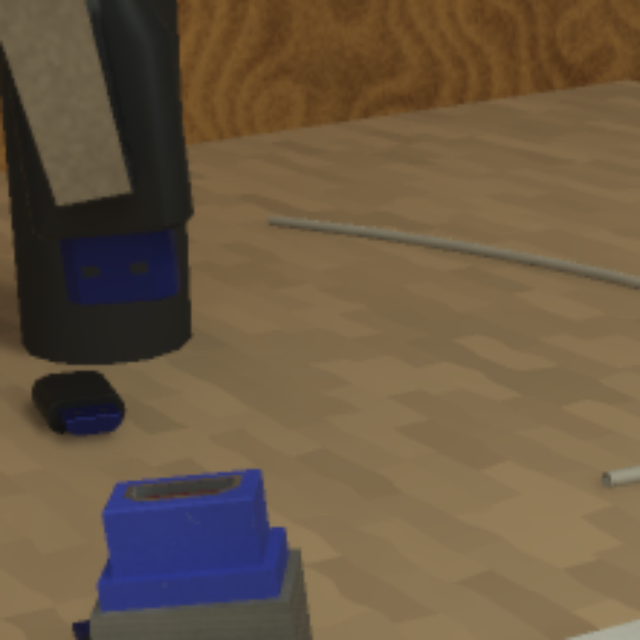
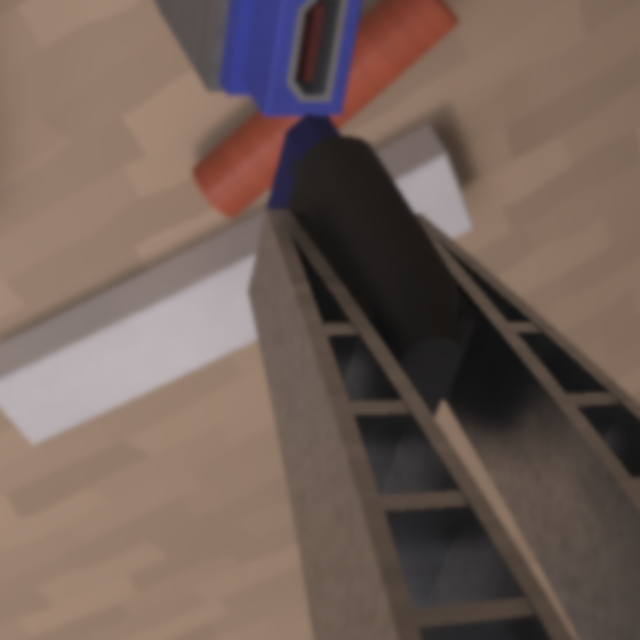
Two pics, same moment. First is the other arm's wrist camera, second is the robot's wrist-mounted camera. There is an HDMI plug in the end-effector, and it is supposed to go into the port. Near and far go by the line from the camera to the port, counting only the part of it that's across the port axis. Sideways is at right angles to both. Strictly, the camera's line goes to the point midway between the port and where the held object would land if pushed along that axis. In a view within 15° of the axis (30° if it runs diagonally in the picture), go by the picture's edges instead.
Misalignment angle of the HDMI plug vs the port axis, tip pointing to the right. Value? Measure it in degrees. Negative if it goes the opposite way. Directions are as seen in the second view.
+2
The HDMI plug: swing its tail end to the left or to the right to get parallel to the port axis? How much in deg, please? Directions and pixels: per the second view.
right, 2 degrees
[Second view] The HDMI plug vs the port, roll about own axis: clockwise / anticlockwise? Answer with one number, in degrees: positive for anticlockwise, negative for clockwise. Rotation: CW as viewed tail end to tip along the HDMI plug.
-3
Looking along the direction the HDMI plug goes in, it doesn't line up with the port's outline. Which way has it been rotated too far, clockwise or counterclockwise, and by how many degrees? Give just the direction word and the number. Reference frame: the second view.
clockwise 3
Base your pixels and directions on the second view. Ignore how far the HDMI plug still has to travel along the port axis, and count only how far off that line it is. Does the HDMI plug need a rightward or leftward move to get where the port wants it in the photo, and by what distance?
Rightward, 10.7 mm
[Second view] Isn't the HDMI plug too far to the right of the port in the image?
No
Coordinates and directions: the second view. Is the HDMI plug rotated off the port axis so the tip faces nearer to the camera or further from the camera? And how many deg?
nearer, 1 degree
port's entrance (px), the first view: (182, 489)
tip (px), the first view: (123, 298)
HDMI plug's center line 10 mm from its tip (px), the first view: (112, 219)
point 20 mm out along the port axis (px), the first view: (159, 350)
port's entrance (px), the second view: (316, 46)
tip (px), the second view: (294, 169)
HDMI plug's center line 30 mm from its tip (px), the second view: (389, 349)
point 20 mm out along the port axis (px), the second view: (373, 120)
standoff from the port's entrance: 31.4 mm
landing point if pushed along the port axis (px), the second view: (213, 42)
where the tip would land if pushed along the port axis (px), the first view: (162, 529)
